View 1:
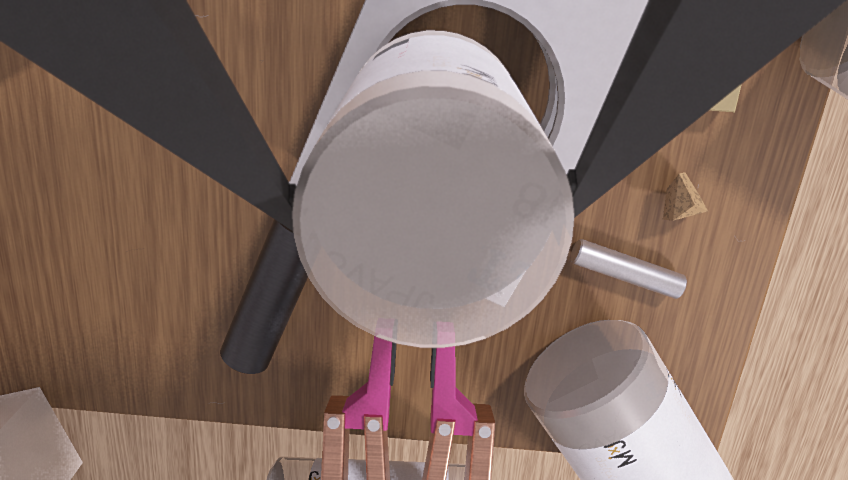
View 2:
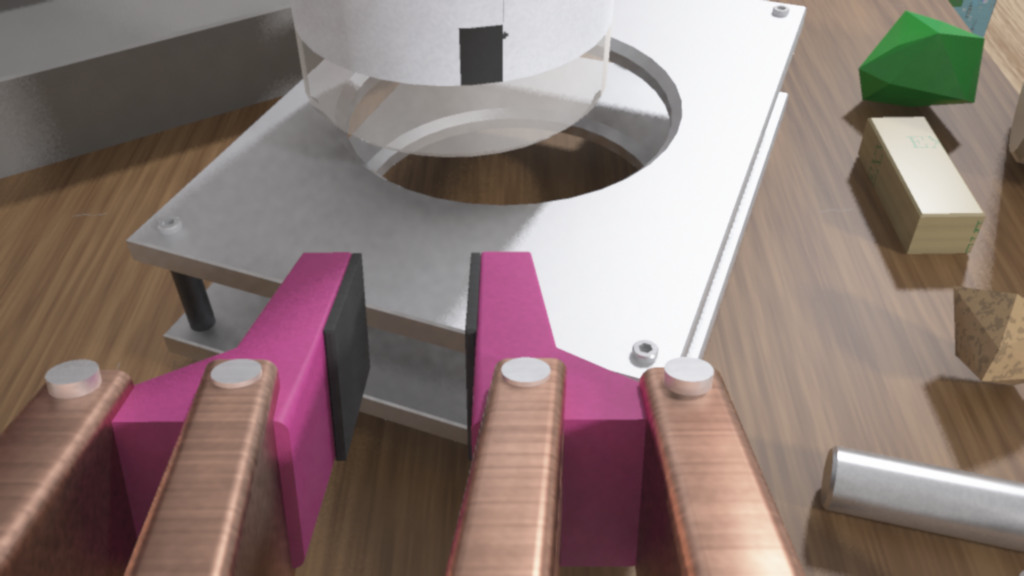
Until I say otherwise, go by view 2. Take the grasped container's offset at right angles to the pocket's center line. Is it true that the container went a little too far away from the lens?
No
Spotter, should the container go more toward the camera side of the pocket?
No
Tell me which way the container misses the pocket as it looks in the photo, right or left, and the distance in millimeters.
Left, 10.5 millimeters
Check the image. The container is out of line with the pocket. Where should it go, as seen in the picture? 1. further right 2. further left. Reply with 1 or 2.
1
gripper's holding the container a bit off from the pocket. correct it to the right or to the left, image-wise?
to the right
